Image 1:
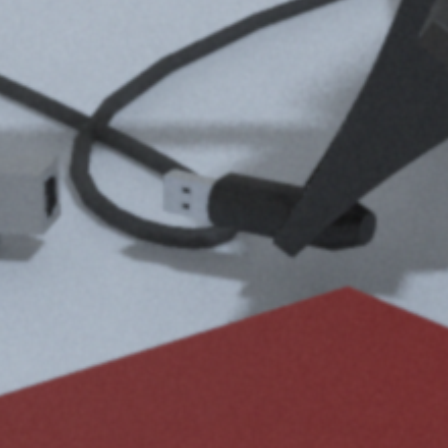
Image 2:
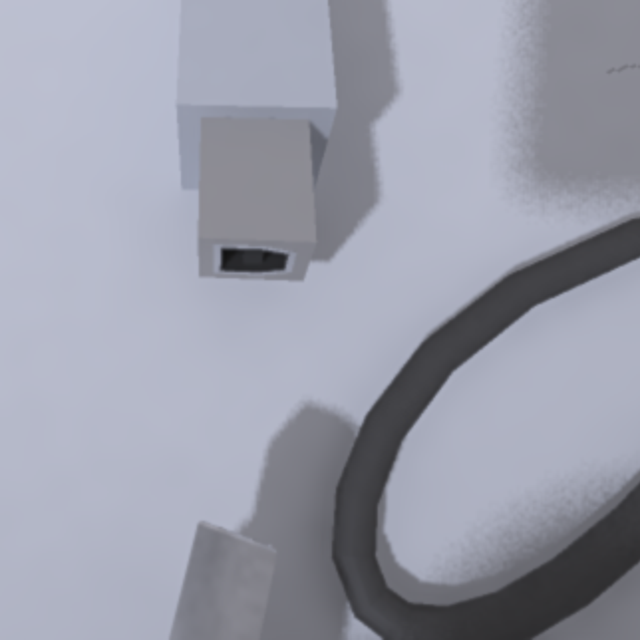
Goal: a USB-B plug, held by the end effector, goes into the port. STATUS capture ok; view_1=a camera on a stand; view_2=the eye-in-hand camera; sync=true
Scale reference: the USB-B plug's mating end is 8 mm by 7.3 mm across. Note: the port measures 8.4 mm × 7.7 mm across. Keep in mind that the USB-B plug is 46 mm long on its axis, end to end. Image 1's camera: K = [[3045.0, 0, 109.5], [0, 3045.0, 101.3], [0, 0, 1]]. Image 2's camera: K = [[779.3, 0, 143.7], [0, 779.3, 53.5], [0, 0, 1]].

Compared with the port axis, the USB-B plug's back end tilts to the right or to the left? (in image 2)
left
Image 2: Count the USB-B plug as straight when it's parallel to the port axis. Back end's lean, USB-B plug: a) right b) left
b
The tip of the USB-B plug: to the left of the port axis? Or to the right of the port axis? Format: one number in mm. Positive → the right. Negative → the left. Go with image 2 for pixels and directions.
-2.0
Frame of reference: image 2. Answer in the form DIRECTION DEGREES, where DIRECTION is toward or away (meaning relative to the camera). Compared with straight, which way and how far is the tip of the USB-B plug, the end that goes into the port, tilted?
toward 3
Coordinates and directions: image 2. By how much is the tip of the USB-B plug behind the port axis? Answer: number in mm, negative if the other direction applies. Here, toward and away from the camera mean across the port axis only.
-3.6
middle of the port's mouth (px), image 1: (50, 195)
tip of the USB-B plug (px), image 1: (170, 188)
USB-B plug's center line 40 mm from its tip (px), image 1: (341, 223)
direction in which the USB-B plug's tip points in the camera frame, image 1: [-0.86, -0.17, 0.48]
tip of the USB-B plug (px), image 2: (237, 533)
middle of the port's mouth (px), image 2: (253, 260)
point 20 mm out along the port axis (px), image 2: (256, 452)
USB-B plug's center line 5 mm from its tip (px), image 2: (223, 595)
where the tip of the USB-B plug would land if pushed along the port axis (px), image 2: (236, 249)
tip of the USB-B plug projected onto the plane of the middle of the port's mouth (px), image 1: (46, 182)
